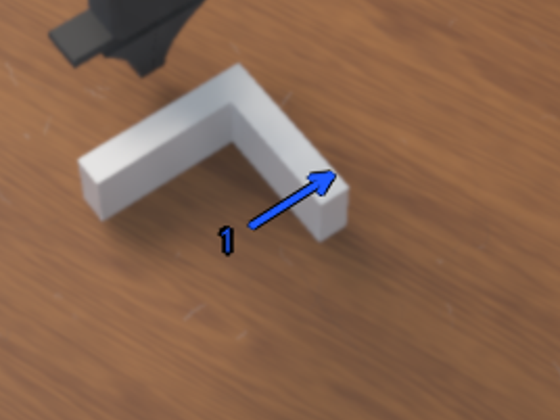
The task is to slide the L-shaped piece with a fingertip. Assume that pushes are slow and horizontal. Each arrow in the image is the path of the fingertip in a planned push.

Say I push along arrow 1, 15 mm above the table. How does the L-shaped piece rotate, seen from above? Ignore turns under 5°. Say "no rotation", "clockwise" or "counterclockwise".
counterclockwise
